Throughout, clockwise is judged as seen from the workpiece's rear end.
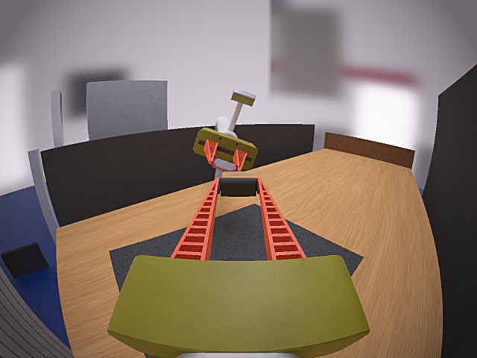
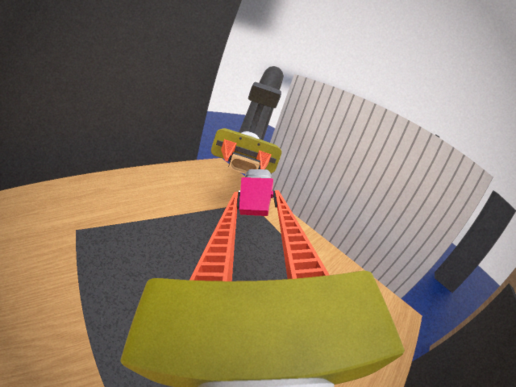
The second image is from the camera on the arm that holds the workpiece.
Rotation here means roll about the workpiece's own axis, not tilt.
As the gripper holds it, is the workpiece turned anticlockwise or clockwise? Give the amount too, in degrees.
1° anticlockwise
